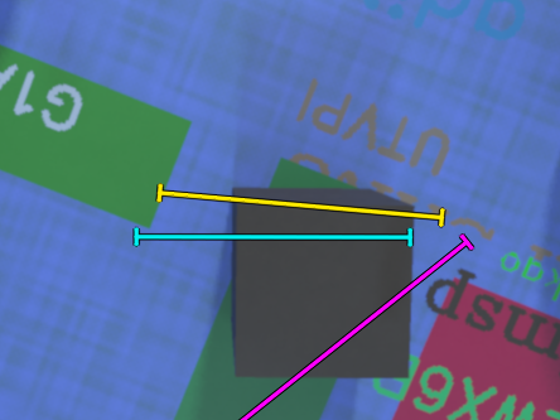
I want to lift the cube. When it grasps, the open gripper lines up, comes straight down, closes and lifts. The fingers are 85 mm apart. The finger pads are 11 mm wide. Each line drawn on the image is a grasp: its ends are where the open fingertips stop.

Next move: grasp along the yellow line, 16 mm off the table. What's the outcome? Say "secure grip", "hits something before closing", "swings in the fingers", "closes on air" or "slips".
secure grip
